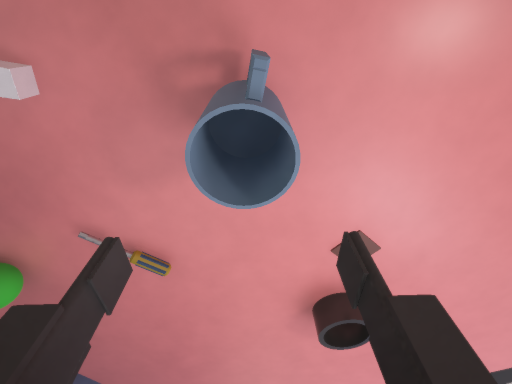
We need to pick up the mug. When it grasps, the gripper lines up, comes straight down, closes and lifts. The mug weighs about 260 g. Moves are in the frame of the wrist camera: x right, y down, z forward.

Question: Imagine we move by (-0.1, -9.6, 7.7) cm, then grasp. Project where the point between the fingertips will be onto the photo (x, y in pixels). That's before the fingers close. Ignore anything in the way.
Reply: (241, 102)

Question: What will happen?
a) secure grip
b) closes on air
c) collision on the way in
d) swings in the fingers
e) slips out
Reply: a

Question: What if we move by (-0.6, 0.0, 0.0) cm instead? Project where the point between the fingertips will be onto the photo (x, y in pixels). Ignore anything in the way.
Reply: (221, 251)

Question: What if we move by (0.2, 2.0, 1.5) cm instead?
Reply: (240, 282)

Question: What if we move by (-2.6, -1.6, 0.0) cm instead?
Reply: (176, 216)

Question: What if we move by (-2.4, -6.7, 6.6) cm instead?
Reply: (208, 137)
